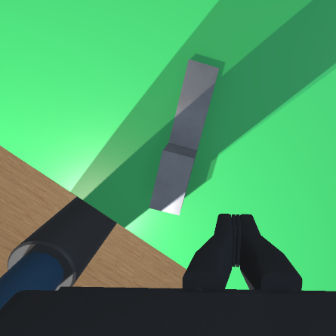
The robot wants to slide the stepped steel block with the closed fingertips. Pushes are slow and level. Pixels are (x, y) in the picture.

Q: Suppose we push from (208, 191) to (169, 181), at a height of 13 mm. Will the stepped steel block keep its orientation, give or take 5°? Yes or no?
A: No
